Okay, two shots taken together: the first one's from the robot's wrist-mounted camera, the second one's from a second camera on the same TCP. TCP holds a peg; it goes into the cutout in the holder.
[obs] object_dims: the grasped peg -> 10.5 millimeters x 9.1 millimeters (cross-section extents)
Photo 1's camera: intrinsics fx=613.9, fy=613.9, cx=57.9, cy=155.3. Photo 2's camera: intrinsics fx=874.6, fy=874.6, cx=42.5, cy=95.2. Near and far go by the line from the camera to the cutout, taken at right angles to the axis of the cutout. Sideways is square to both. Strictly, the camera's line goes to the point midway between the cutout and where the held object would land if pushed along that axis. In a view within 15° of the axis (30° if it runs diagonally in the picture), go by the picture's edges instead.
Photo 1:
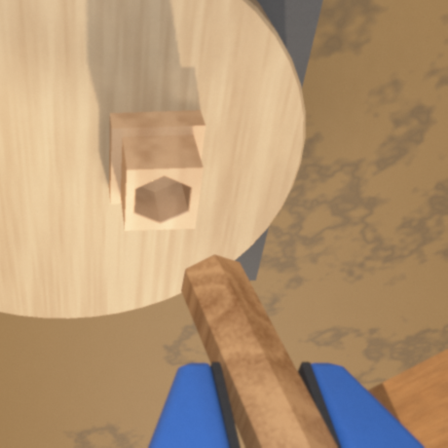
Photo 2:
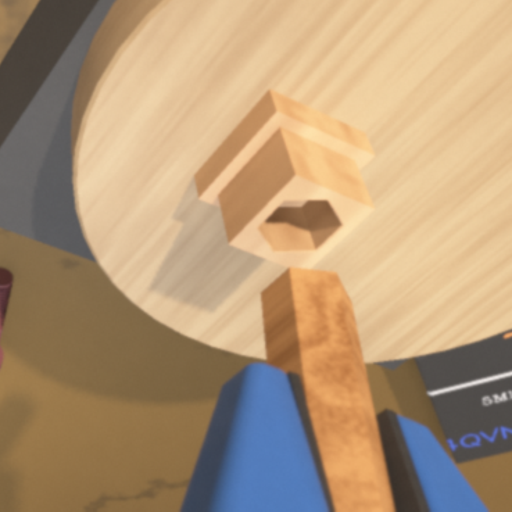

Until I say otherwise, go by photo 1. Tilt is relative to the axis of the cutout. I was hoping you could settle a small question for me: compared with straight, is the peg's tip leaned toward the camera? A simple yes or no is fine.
Yes
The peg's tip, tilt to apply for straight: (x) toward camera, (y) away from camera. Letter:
y
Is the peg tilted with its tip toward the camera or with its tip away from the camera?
It's tilted 3° with its tip toward the camera.
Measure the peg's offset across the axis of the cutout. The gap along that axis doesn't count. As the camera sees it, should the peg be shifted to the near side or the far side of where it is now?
the near side
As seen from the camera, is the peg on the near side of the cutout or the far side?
far
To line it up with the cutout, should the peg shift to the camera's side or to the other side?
the camera's side
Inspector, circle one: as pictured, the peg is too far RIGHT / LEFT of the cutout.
Right
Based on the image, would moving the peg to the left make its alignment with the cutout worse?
No
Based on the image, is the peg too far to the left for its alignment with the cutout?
No
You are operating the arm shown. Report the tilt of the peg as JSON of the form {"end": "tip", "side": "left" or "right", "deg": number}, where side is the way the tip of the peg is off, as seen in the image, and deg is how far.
{"end": "tip", "side": "left", "deg": 9}
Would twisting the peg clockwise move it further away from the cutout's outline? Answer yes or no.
Yes
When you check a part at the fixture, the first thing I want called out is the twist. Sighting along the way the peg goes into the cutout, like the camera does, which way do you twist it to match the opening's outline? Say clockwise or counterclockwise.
counterclockwise
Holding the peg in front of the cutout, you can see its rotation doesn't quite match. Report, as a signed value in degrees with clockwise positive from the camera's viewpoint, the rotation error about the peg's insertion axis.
+2 degrees
